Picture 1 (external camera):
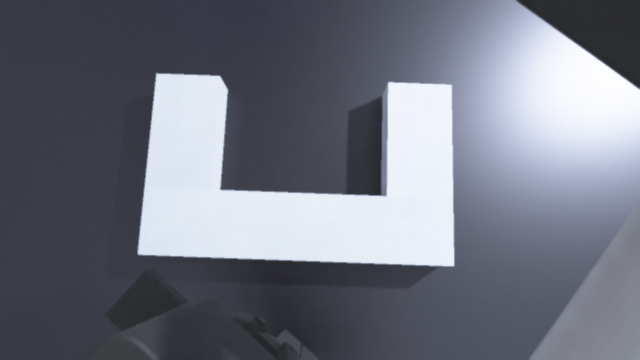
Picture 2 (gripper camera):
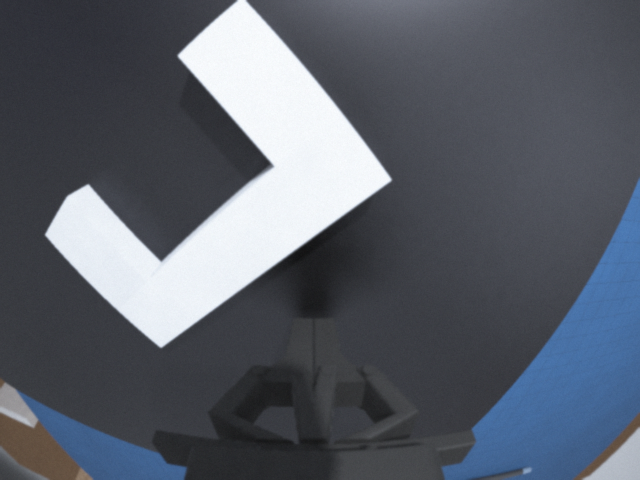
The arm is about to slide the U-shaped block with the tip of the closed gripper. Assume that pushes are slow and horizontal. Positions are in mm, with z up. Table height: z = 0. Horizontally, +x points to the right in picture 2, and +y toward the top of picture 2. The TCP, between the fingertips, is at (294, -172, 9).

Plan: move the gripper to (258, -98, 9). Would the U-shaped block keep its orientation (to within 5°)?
No

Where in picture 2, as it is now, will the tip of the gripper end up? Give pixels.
(213, 175)

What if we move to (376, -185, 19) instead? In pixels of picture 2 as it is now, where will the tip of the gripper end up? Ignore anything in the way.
(476, 356)
